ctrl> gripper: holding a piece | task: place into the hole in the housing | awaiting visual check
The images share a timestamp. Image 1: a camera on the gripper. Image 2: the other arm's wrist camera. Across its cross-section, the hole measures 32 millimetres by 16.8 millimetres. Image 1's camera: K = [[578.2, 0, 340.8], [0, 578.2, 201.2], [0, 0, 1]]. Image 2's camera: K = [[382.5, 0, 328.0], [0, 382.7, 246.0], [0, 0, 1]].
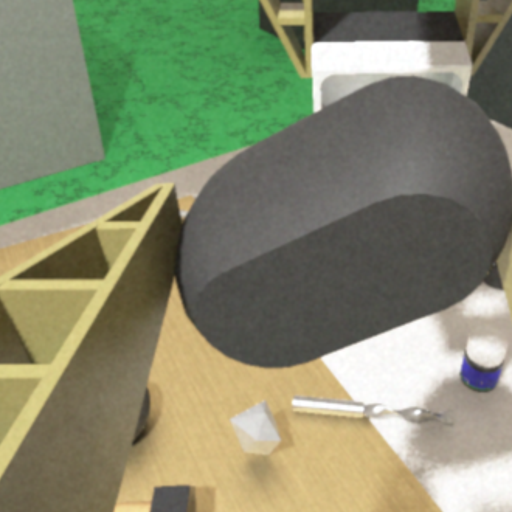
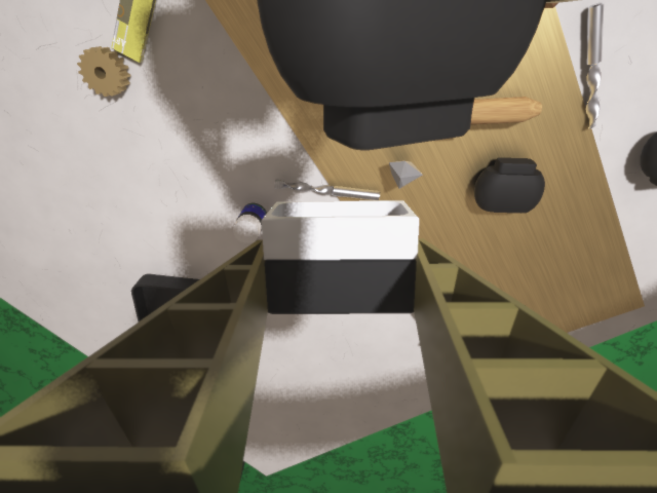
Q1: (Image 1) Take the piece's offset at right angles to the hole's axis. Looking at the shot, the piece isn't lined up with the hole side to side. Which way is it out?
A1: Left
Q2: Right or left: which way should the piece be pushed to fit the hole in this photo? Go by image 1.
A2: It should be pushed to the right.
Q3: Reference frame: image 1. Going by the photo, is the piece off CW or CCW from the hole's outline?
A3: It's off 30° CCW.
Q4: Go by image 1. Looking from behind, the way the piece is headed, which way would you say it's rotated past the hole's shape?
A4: Counterclockwise.
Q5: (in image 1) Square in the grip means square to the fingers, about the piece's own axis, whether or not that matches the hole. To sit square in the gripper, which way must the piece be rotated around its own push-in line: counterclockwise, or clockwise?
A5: It must be rotated clockwise, by 30 degrees.
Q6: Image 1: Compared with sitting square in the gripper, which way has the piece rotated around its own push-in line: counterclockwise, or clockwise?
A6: It has rotated counterclockwise, by 30 degrees.
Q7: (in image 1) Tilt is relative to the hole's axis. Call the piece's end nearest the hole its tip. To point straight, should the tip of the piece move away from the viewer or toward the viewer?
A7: toward
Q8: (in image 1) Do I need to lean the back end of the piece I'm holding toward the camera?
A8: No.
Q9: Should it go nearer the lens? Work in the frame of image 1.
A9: No
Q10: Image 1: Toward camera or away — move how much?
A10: 6.0 mm away from the camera.
